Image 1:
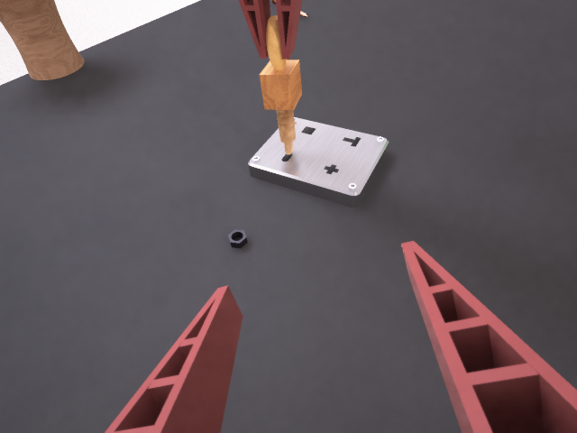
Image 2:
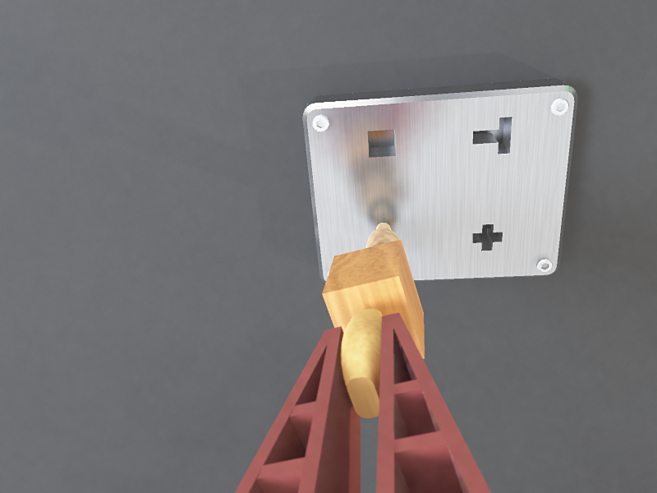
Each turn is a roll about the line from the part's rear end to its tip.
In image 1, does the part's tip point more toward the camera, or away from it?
away
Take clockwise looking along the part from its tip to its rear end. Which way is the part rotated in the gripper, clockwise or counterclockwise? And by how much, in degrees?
0 deg
